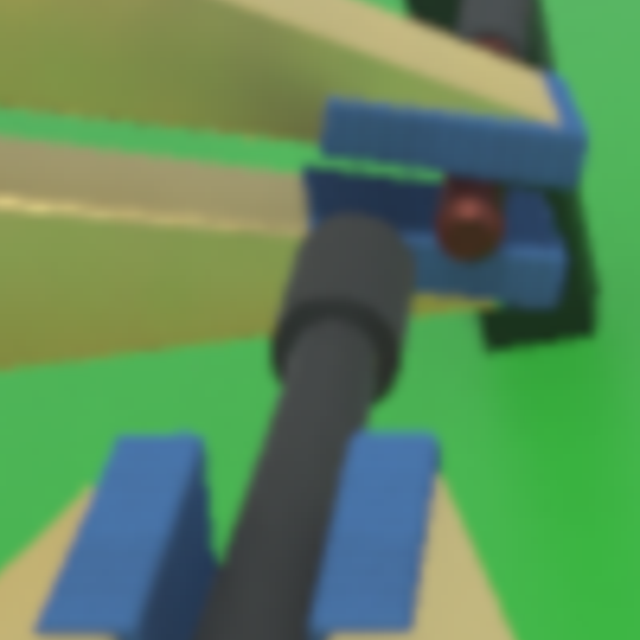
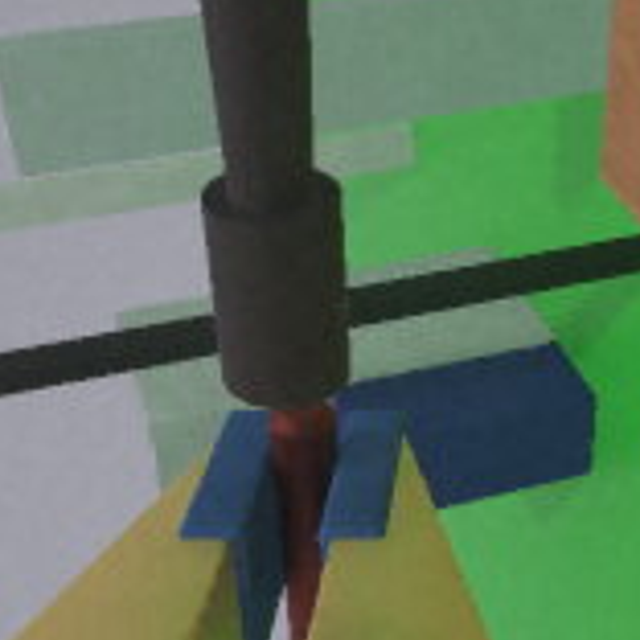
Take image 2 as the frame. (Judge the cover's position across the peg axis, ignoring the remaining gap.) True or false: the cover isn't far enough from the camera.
True
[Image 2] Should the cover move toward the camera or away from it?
away
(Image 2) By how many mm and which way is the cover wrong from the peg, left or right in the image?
1.1 mm left
